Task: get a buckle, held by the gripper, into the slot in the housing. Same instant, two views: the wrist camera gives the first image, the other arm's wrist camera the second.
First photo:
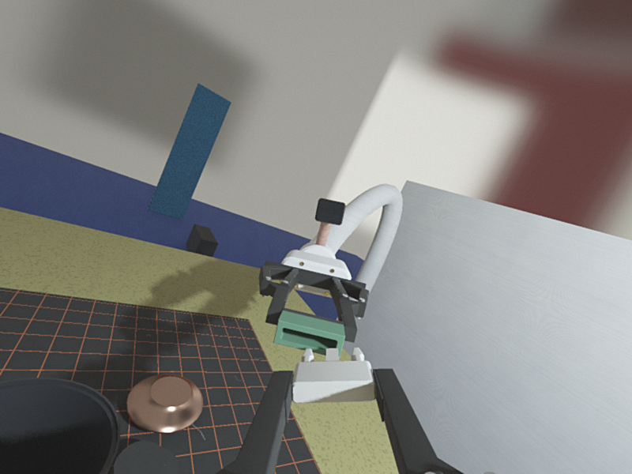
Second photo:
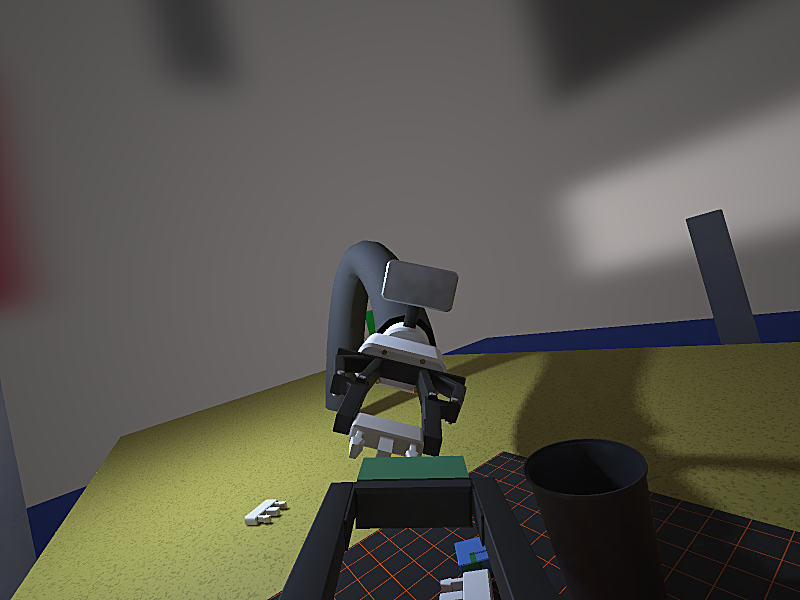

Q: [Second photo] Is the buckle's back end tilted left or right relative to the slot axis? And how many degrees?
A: 0 deg
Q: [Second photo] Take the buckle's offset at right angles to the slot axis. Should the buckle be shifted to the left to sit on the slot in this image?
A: No
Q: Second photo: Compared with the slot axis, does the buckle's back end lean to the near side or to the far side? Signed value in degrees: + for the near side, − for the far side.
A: 0
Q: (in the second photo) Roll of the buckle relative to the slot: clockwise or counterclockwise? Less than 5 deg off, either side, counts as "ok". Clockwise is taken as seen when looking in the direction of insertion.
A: counterclockwise
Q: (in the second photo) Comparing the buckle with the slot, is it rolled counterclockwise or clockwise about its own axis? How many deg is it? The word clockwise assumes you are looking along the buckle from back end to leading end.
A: counterclockwise, 15 deg
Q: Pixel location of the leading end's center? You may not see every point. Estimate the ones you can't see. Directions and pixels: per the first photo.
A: (332, 353)
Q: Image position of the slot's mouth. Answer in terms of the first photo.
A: (309, 339)
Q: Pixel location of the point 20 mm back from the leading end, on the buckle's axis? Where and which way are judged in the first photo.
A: (332, 374)
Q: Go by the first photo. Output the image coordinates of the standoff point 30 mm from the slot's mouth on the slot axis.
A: (304, 367)
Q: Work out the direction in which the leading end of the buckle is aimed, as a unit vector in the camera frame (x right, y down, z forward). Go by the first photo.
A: [0.02, -0.06, 1.00]
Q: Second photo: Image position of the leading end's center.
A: (382, 458)
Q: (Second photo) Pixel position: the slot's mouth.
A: (413, 473)
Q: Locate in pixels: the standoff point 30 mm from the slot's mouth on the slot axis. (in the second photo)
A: (414, 441)
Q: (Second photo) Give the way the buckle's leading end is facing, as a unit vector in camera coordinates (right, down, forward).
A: [-0.03, 0.01, -1.00]
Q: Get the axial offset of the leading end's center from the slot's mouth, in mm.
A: 11.6 mm
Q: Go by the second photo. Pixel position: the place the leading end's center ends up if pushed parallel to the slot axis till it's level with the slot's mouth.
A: (380, 472)
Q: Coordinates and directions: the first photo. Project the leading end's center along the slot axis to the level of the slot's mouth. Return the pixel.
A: (332, 344)
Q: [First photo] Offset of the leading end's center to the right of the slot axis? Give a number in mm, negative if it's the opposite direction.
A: 13.7
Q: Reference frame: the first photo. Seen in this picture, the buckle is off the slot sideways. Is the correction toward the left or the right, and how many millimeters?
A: Toward the left, 13.7 mm
